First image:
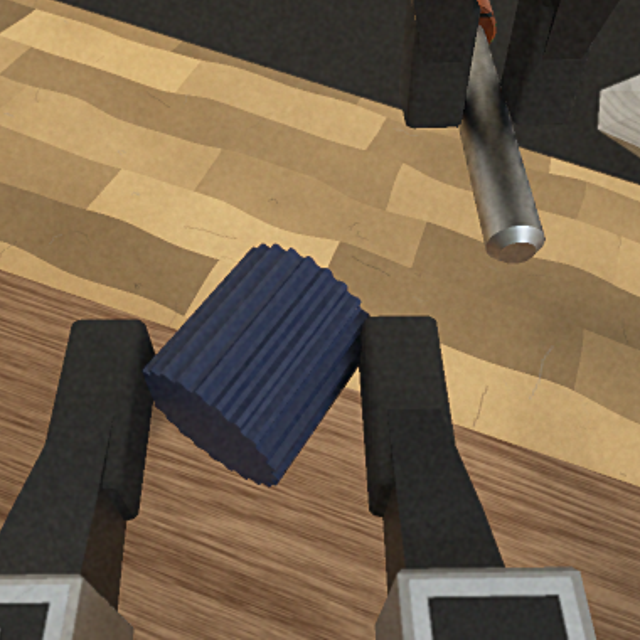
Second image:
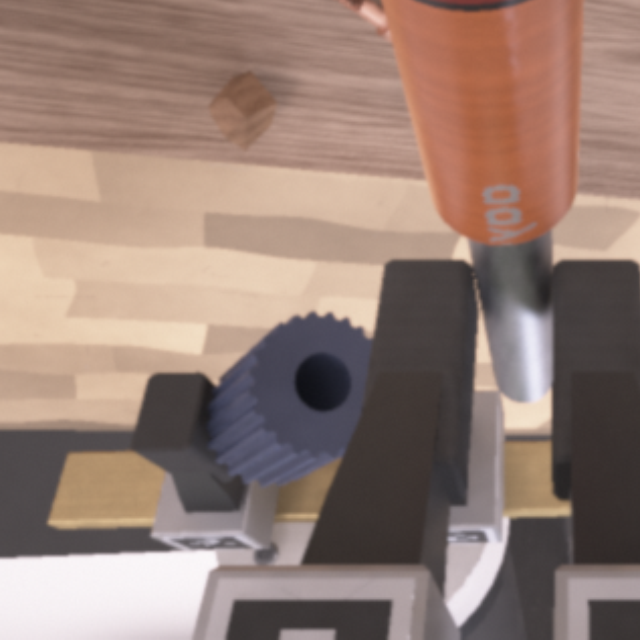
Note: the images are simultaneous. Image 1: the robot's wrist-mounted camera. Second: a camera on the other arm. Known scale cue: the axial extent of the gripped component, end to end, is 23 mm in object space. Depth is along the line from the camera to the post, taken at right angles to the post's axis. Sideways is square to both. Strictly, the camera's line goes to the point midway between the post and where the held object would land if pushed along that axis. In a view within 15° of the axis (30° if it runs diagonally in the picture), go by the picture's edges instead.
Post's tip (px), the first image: x=517, y=253
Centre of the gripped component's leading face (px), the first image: x=308, y=301
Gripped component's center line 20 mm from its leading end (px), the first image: x=222, y=409
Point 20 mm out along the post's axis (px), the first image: x=549, y=375
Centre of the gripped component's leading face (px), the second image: x=323, y=381
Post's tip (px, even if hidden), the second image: x=525, y=377
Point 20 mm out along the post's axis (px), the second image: x=529, y=417
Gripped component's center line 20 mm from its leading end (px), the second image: x=278, y=413
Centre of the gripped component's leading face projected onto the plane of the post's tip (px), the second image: x=312, y=366
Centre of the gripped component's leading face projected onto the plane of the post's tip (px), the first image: x=307, y=264
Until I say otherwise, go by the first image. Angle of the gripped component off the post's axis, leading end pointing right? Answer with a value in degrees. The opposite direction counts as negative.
34
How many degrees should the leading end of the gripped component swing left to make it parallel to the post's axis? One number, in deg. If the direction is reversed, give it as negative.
34
